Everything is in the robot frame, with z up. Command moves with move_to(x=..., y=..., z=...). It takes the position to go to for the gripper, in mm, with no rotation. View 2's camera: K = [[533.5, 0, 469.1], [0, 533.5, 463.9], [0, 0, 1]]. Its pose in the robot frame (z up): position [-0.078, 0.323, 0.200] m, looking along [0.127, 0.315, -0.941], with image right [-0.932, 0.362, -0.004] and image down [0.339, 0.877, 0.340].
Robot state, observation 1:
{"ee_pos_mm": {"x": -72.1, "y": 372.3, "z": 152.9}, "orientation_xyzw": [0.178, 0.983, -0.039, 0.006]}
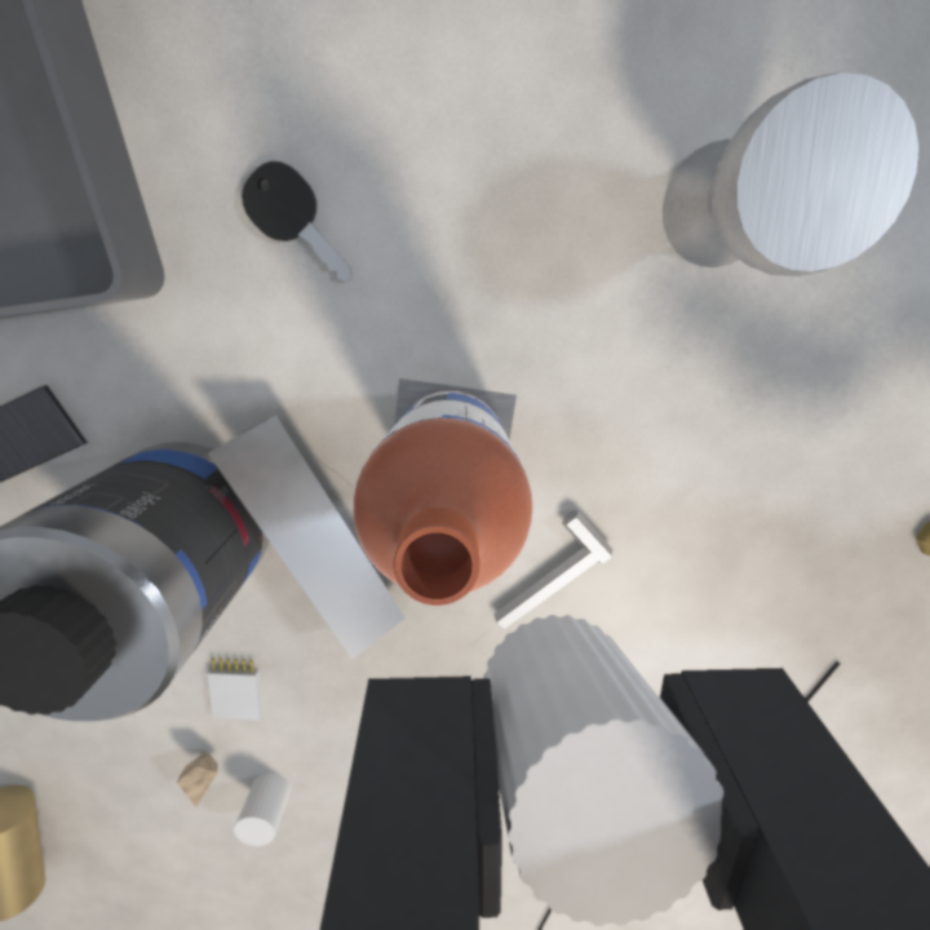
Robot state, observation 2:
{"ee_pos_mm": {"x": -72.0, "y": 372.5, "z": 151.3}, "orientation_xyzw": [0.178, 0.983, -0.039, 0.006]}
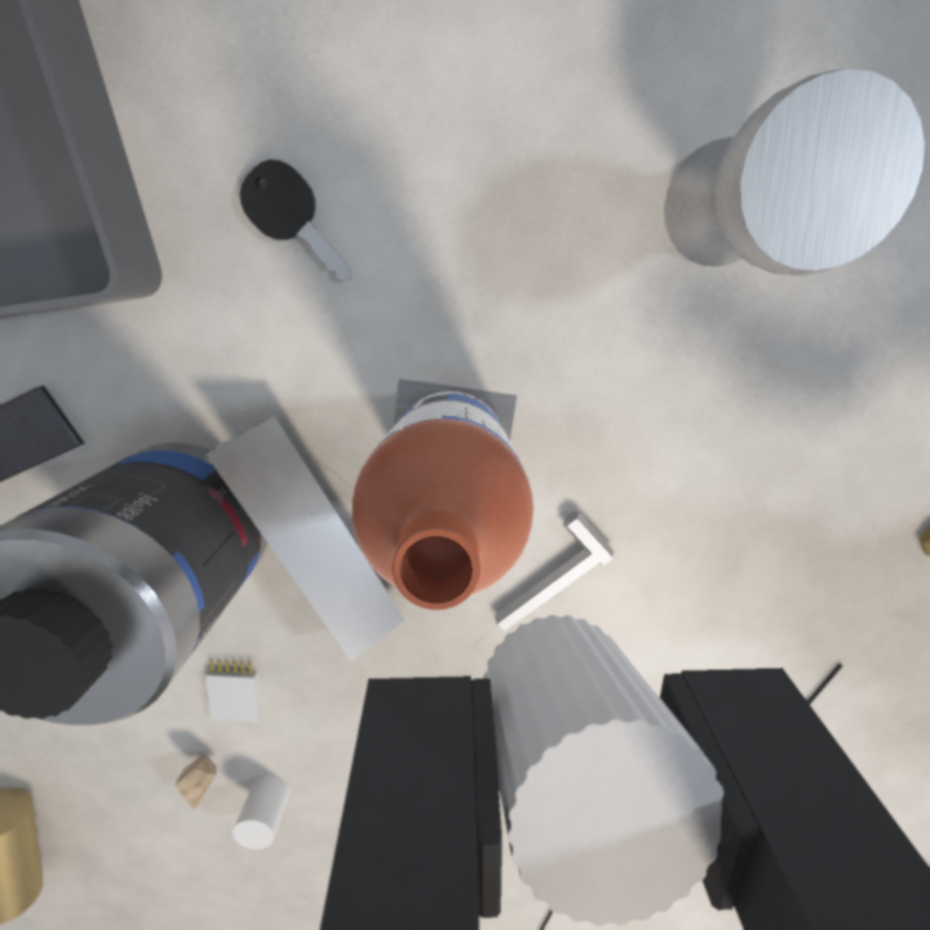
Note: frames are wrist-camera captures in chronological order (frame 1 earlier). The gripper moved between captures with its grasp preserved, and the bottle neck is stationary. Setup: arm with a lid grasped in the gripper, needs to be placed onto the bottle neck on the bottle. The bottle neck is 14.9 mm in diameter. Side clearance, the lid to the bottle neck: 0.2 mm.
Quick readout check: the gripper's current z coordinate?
151.3 mm
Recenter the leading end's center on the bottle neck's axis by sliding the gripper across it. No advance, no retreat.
move_to(x=-59.0, y=360.3, z=150.7)
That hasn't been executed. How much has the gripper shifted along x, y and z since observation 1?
{"x": 0.1, "y": 0.2, "z": -1.6}
